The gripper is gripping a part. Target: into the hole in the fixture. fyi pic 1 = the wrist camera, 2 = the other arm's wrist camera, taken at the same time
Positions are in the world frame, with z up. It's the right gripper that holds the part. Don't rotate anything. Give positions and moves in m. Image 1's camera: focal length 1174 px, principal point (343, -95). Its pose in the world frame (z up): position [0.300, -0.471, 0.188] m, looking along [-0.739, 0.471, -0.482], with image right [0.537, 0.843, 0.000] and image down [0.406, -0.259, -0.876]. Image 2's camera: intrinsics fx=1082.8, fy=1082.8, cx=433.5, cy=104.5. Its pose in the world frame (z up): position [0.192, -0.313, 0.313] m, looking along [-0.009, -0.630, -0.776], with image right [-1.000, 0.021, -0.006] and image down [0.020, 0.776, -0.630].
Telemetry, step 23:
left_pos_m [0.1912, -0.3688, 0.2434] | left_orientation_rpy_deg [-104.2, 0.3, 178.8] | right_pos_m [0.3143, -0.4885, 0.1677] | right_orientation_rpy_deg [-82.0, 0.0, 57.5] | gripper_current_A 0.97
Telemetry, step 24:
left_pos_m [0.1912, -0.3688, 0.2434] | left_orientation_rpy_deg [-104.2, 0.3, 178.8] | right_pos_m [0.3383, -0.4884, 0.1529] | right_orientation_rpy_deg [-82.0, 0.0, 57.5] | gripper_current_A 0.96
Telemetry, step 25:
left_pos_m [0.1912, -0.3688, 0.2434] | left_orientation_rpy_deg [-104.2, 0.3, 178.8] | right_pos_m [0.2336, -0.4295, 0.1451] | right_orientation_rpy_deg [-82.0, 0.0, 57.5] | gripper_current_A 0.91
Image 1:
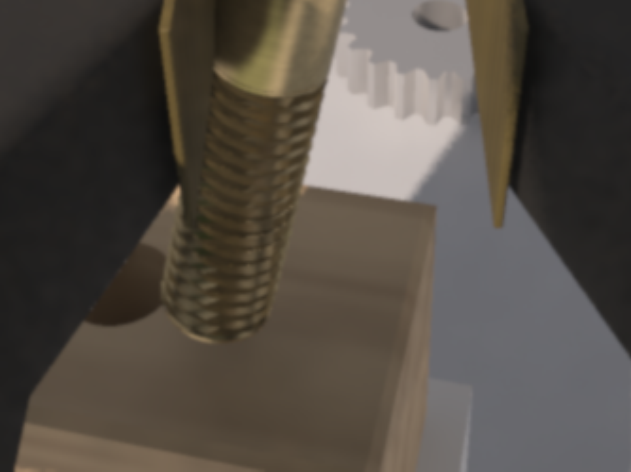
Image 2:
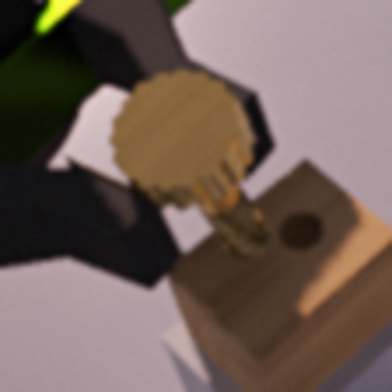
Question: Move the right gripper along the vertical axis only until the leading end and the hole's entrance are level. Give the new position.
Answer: [0.2336, -0.4295, 0.1403]
